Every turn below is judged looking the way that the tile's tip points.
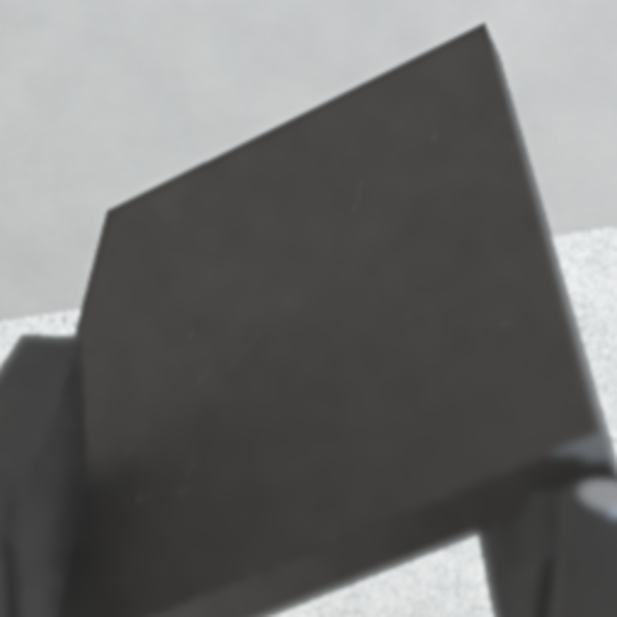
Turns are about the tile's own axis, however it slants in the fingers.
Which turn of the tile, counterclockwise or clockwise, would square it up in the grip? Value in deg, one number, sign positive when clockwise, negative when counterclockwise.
29.4
